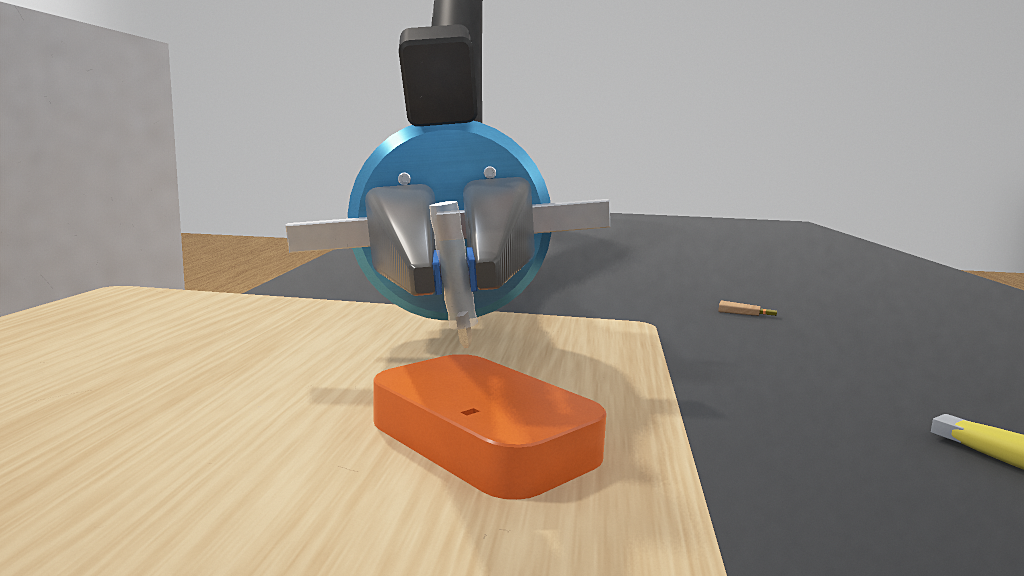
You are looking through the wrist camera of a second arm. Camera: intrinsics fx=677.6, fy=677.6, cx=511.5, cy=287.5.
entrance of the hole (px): (470, 411)
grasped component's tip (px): (467, 346)
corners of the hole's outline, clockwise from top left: (460, 412), (473, 408), (480, 411), (466, 415)
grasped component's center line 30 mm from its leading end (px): (449, 239)
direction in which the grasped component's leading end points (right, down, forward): [0.14, 0.96, 0.23]
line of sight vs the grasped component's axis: 72 degrees
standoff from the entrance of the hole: 19.2 mm
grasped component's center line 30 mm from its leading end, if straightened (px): (470, 237)
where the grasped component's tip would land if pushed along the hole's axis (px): (465, 412)
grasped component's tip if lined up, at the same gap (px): (472, 346)
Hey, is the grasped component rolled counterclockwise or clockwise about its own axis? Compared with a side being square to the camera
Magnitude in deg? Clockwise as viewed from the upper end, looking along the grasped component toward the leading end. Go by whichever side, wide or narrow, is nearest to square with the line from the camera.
Can't tell exactly from this view: somewhere between 36 degrees clockwise and 6 degrees clockwise. I'd look again from closer, or from another side.
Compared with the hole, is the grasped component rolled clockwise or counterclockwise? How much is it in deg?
Hard to tell from this view: somewhere between 11 degrees counterclockwise and 40 degrees counterclockwise. A closer look or another angle would help.
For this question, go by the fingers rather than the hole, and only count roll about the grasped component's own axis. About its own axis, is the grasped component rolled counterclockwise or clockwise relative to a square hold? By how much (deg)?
Unclear from this view: probably between 27 degrees clockwise and 3 degrees counterclockwise. I'd look again from closer, or from another side.
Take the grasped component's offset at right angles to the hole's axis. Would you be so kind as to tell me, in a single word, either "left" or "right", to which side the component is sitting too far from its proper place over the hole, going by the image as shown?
left
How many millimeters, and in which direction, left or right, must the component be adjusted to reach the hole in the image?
1.3 mm, right
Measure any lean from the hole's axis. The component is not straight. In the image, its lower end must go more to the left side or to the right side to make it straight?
left
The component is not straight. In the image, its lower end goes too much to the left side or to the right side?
right
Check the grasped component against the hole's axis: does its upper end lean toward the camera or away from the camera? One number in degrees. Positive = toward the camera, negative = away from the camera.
1
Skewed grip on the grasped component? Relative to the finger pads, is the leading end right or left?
right
